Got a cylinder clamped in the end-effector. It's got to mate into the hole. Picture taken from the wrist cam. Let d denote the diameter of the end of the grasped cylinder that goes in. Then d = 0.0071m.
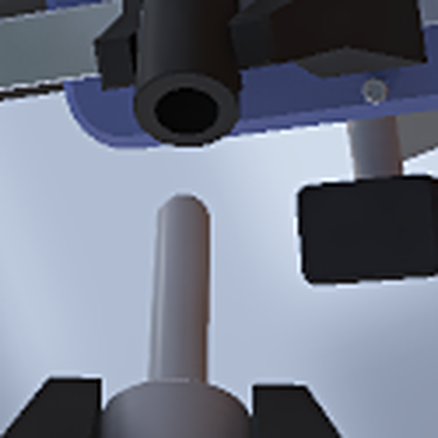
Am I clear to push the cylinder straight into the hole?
Yes. It's lined up and straight, so push it straight in.
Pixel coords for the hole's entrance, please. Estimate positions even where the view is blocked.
[186, 111]
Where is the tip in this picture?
[183, 201]
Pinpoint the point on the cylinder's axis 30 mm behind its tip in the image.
[177, 395]
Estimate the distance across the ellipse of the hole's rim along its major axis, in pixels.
64 px
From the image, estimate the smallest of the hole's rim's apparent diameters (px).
47 px
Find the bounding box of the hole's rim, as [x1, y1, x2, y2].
[154, 87, 219, 134]
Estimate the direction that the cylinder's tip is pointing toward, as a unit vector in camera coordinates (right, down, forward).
[0.02, -0.72, 0.70]
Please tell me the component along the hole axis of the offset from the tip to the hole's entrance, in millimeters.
17.1 mm
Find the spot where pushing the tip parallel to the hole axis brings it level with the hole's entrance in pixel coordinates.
[186, 111]
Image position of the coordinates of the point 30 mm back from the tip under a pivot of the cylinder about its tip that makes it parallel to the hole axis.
[177, 395]
